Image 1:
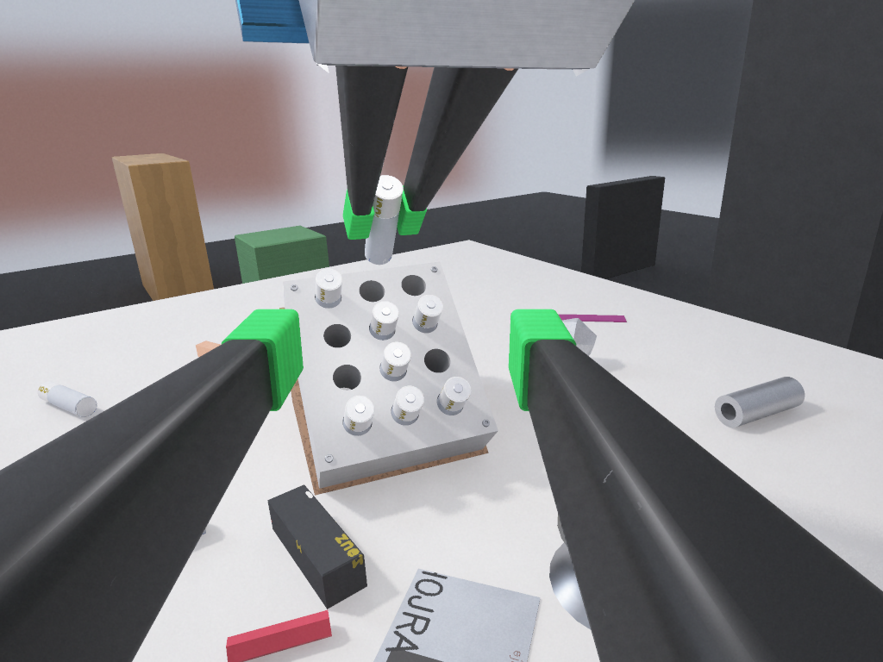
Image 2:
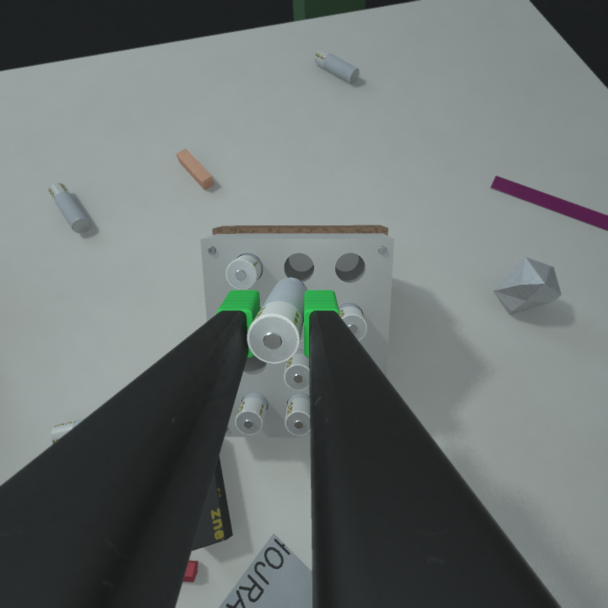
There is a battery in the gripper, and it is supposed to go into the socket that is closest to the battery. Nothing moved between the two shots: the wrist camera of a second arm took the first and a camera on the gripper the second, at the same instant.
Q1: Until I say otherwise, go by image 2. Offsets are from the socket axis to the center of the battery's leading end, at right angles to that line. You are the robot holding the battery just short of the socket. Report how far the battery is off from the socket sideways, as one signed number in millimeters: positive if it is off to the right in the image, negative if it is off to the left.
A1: -1.3 mm
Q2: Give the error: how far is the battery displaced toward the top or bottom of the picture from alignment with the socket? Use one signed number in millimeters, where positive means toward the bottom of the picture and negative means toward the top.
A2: +3.7 mm
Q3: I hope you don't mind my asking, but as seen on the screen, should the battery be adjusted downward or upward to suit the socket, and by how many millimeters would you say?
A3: Upward, 3.7 mm
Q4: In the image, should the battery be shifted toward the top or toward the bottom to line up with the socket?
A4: Toward the top
